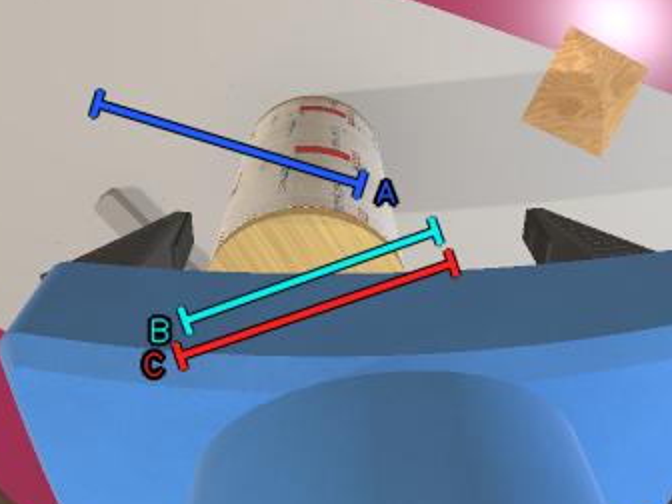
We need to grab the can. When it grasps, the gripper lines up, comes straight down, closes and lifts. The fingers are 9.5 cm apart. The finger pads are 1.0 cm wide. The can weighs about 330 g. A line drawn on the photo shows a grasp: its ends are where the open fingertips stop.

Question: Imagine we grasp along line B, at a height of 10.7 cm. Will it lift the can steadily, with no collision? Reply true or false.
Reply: true
